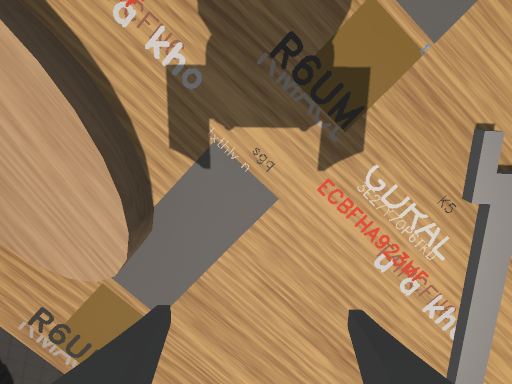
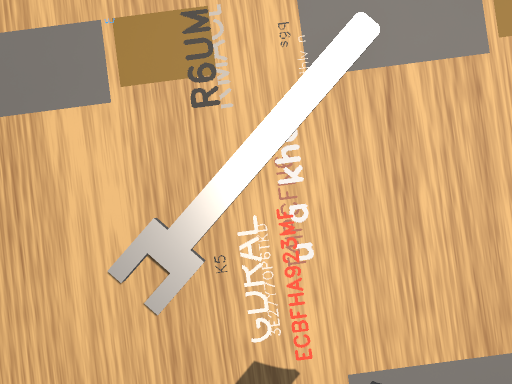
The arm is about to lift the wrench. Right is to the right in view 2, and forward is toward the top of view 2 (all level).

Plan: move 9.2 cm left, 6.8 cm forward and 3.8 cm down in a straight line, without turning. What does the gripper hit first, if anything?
Nothing
